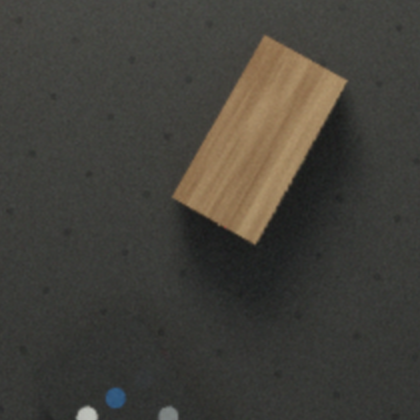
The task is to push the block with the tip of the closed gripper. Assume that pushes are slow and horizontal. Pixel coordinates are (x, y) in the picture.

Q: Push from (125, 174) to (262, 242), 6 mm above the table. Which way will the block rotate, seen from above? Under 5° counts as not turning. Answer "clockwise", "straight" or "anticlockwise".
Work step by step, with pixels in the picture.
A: In the picture, it goes mostly right.
The center of mass is at (260, 141).
The push's line passes below the center of mass.
Pushing right, below the center of mass, turns it counterclockwise.
Answer: anticlockwise
